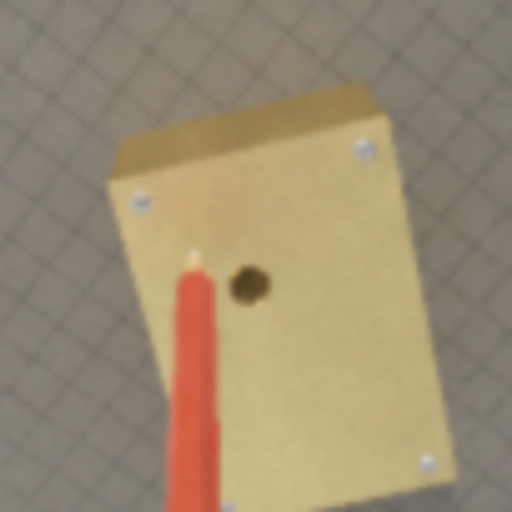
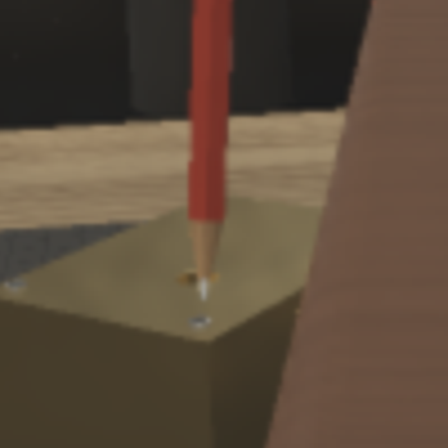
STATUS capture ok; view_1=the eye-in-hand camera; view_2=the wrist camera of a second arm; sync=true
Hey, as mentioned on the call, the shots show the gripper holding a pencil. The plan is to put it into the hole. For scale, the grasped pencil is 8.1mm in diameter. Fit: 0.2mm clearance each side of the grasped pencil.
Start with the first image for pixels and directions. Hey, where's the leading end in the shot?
[195, 251]
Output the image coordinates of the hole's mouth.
[249, 286]
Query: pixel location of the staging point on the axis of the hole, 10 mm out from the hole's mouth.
[251, 304]
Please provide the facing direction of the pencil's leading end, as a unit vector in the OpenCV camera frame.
[-0.01, -0.48, 0.88]
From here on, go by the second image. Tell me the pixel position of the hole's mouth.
[196, 277]
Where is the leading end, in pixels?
[203, 298]
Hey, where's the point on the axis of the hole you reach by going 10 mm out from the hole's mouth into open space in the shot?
[193, 229]
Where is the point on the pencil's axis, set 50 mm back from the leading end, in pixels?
[211, 38]
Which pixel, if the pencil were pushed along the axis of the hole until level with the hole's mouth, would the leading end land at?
[204, 299]
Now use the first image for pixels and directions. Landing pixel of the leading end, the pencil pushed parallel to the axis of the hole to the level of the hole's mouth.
[195, 251]
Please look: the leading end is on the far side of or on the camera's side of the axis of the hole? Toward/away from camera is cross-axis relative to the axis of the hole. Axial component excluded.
camera's side
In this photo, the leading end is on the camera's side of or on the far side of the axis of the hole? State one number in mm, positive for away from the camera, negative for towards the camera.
-8.0
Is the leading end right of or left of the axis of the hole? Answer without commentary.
left
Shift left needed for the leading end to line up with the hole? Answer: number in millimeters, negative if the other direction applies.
-10.6
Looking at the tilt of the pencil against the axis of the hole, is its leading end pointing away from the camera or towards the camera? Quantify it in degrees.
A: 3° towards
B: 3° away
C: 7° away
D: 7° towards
D
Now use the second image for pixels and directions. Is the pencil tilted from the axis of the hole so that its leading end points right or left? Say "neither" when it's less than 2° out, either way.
left
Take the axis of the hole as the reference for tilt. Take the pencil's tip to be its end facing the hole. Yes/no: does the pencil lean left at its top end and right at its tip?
no
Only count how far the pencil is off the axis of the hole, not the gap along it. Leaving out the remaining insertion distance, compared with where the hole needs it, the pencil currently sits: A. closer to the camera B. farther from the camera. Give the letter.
A
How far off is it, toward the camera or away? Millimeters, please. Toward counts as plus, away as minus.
+13.2 mm
